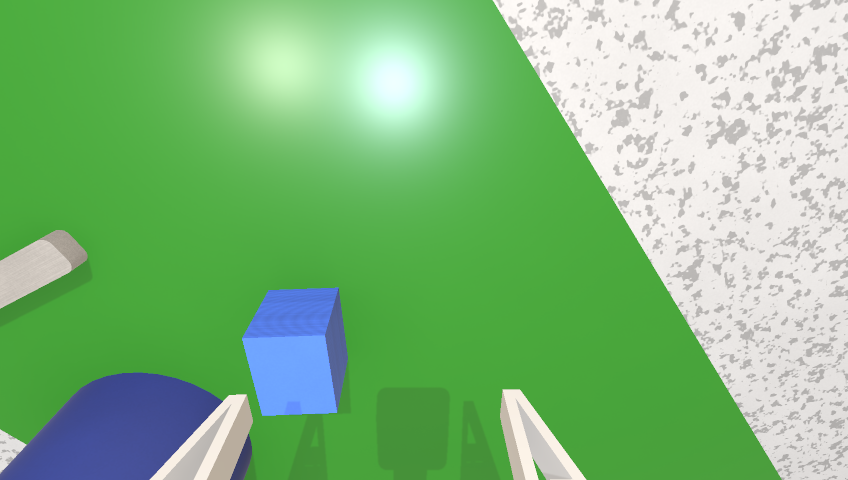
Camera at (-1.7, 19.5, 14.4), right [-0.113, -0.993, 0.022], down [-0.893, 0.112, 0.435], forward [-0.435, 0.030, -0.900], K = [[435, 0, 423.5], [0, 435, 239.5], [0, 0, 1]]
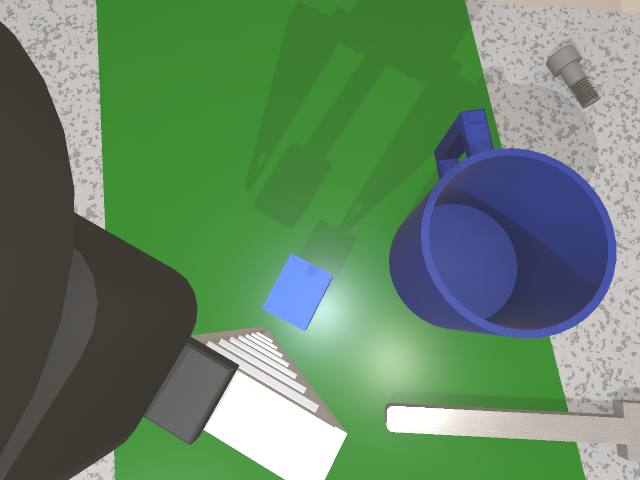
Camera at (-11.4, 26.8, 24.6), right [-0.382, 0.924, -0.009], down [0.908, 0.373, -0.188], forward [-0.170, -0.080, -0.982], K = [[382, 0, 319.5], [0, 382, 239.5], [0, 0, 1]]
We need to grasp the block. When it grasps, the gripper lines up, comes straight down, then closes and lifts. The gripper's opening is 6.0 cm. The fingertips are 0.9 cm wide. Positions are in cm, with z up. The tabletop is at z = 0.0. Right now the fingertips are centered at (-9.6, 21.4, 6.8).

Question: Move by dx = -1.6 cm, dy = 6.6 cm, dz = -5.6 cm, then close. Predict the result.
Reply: A finger hits the block on the way in.

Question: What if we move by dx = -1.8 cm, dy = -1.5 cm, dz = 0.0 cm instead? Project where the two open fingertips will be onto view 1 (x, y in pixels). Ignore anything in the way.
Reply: (326, 452) and (560, 447)

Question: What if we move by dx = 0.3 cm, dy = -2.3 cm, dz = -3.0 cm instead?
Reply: (356, 313) and (559, 309)

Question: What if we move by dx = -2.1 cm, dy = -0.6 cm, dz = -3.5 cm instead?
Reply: (321, 370) and (502, 367)
